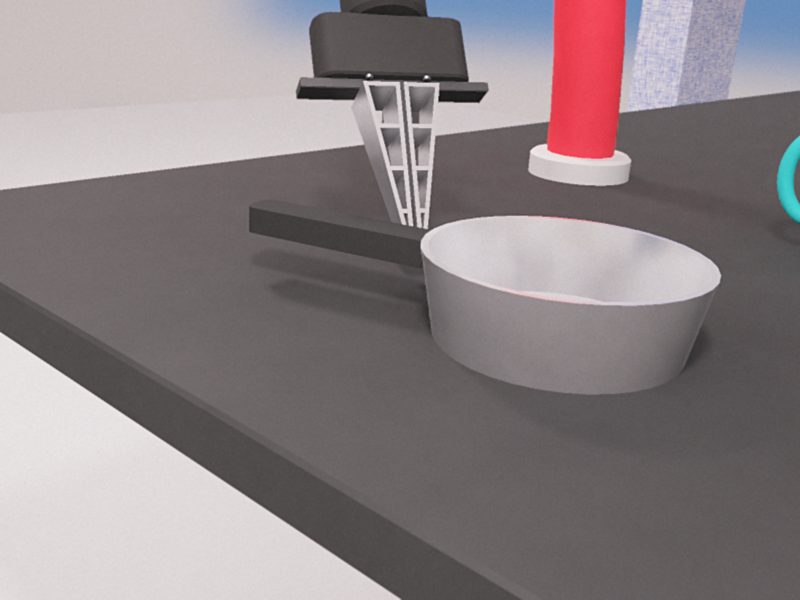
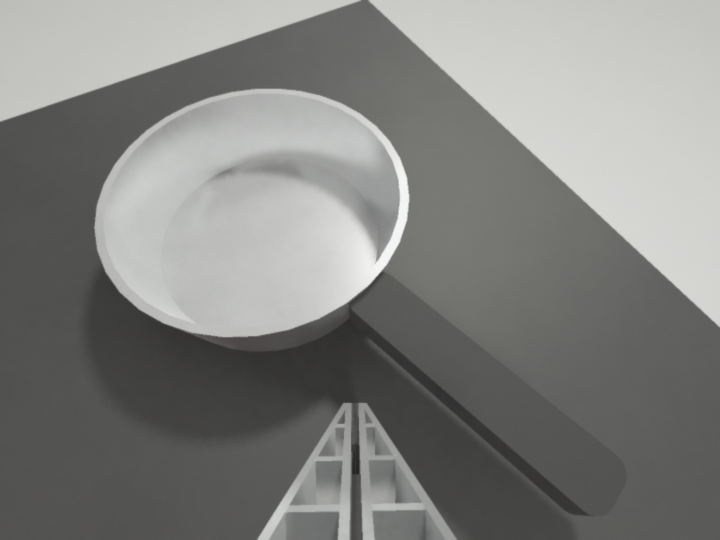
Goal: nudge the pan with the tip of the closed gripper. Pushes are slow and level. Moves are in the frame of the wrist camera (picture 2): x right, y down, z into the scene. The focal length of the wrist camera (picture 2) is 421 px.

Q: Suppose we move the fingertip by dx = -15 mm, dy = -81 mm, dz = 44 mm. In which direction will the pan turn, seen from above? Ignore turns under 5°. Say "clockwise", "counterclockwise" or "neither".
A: counterclockwise

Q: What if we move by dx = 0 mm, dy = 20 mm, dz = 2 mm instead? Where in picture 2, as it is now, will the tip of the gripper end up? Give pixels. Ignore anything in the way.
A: [355, 463]

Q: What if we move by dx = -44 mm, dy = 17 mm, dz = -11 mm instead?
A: [235, 472]
